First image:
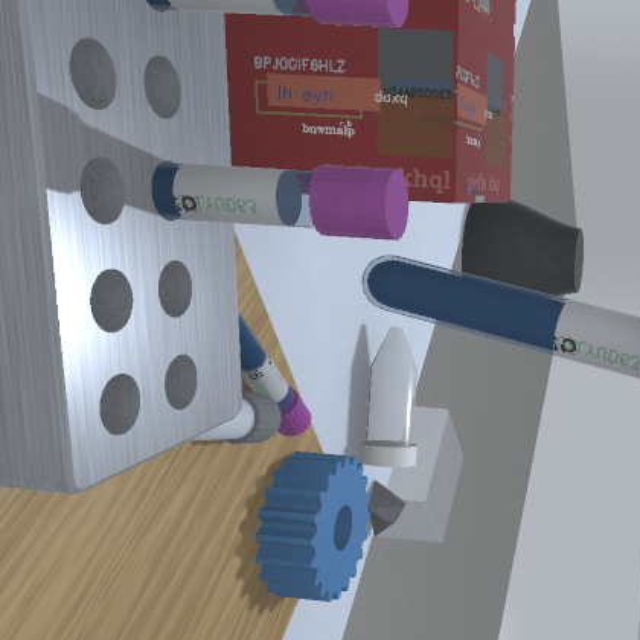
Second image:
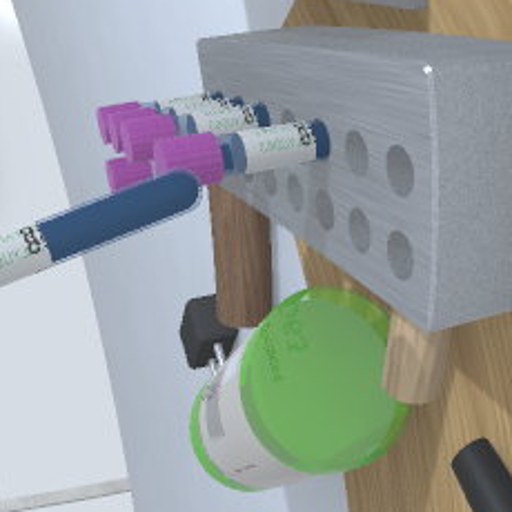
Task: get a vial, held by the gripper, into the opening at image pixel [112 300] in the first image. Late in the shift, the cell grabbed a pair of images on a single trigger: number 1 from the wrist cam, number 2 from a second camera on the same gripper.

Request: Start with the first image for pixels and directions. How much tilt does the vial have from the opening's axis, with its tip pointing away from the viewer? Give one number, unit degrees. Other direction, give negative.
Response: 6.5
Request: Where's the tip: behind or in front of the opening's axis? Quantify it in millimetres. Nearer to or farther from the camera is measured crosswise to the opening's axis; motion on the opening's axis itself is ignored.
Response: 13.3 mm behind
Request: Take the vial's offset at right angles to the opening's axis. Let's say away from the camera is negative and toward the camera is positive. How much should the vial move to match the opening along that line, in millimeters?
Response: +13.3 mm
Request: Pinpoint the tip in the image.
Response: (366, 276)
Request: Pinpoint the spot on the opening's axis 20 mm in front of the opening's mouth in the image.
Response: (241, 310)
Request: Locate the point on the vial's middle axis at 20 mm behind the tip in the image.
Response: (481, 306)
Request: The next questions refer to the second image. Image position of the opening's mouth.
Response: (359, 230)
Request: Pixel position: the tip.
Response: (199, 183)
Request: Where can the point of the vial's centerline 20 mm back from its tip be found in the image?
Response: (108, 218)
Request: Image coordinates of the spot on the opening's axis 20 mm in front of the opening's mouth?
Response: (275, 247)
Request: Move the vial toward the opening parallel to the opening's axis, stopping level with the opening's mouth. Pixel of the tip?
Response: (346, 158)
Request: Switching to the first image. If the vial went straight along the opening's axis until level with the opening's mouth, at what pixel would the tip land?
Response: (167, 262)
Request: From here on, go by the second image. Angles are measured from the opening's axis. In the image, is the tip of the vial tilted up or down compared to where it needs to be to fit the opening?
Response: up
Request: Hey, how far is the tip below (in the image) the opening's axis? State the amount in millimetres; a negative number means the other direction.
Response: -14.7
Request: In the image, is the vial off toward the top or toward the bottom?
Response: Top
